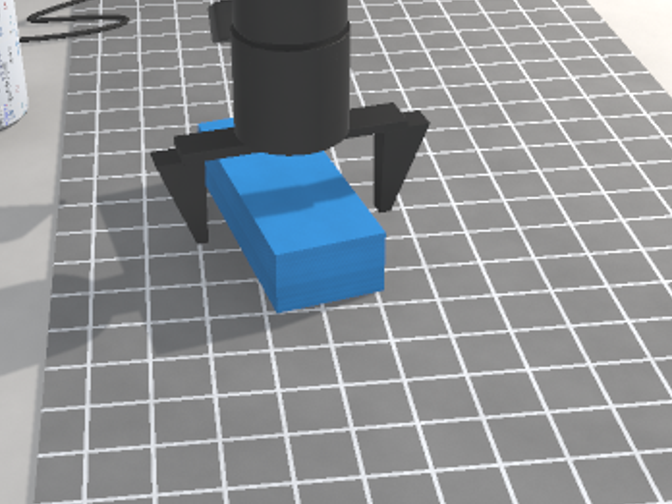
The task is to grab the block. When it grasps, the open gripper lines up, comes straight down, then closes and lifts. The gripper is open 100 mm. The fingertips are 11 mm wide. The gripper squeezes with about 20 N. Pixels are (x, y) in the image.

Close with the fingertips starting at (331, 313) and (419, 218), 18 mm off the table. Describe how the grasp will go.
It slips out as the fingers close.
